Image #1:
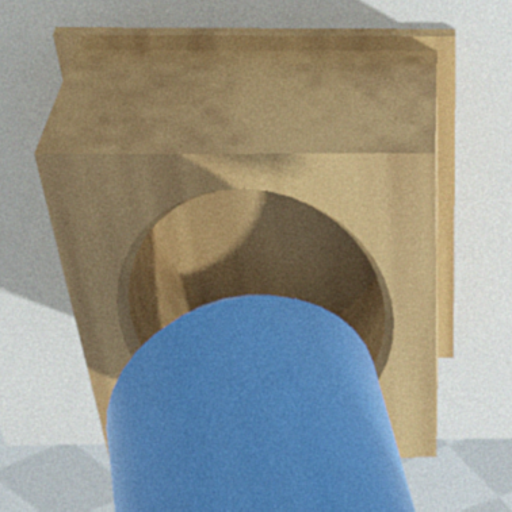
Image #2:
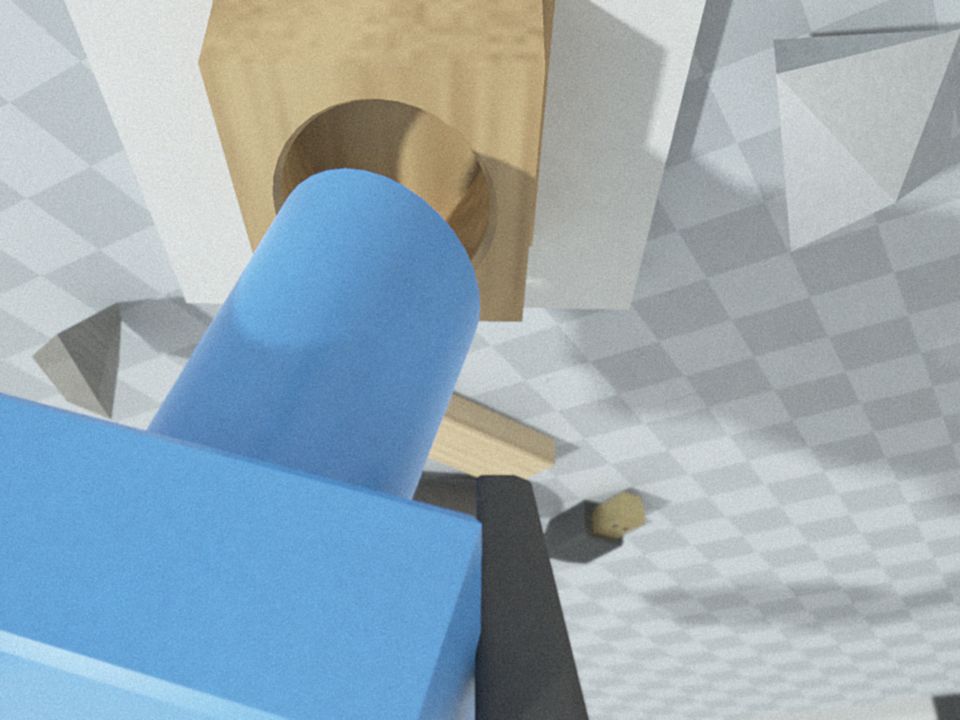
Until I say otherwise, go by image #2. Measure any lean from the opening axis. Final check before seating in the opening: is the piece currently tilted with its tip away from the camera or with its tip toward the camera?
It is tilted with its tip 3° away from the camera.
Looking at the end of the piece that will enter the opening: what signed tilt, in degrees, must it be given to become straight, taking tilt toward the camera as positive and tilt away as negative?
3°
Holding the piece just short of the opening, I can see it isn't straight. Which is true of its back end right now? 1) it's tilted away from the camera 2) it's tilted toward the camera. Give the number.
2
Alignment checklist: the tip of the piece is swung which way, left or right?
right
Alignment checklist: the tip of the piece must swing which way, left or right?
left
